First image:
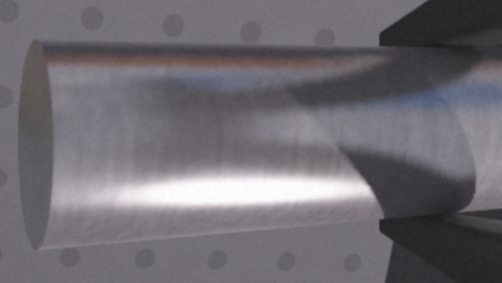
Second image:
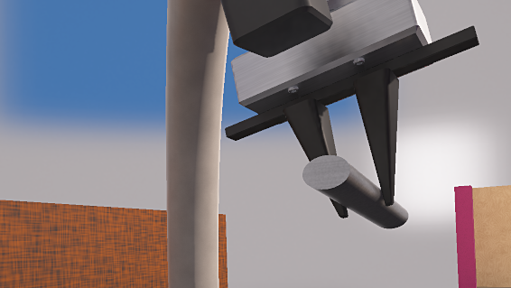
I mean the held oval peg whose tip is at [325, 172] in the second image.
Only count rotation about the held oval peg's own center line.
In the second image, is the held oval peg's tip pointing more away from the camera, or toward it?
toward
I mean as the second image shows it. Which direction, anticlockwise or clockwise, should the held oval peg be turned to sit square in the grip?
anticlockwise
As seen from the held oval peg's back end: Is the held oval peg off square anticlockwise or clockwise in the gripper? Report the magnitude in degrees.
12° anticlockwise
